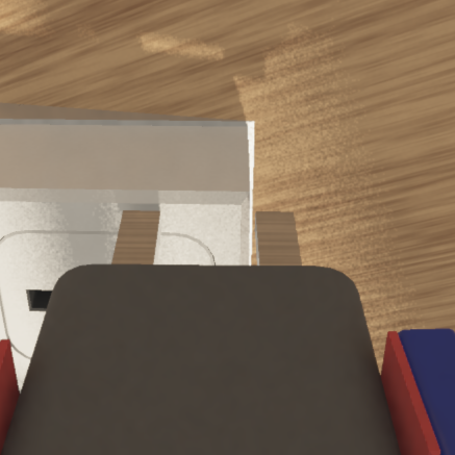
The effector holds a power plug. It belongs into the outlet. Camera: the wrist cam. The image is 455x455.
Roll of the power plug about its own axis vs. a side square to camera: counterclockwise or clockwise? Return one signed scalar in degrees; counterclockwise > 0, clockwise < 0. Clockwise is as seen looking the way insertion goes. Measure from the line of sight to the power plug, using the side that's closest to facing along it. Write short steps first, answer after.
Across its tip, its midline runs from [124, 218] to [292, 219]
Square to the camera, that would run from [123, 216] to [292, 221]
So it's rolled about 2° counterclockwise
Final answer: 2

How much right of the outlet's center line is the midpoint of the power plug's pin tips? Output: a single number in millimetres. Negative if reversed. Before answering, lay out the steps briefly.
Tip at [208, 218], outlet at [106, 302]
Gap along the axis ≈ 1.4 mm
Pushed straight in, it lands at [208, 213]
Its miss has a component of 85.7 px right
Scale that way ≈ 5.65 px/mm
Offset = 85.7 / 5.65 = 15.2 mm
Final answer: 15.2

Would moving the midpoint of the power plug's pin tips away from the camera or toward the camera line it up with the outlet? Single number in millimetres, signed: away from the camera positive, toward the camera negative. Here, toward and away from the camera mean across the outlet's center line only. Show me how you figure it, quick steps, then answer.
Tip at [208, 218], outlet at [106, 302]
Gap along the axis ≈ 1.4 mm
Pushed straight in, it lands at [208, 213]
Its miss has a component of 102.5 px toward the camera
Scale that way ≈ 4.43 px/mm
Offset = 102.5 / 4.43 = 23.1 mm
Final answer: 23.1

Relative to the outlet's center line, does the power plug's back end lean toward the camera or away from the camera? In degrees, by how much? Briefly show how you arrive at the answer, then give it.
Tip at [208, 218]
30 mm back along its center line: [204, 369]
If it were straight, that would be at [199, 366]
The difference has a component of 3.0 px away from the camera
At about 5.71 px/mm, that's 3.0 / 5.71 = 0.5 mm
Its back end leans asin(0.5 / 30) = 1° that way, so its tip points toward the camera
Final answer: Away, 1°

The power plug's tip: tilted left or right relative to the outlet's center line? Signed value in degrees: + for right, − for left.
-1
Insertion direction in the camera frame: [0.04, -0.42, 0.91]
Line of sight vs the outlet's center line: 45°
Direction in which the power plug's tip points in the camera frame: [0.02, -0.44, 0.90]
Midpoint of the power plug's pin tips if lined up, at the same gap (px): [105, 307]
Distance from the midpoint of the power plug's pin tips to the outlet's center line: 27.7 mm
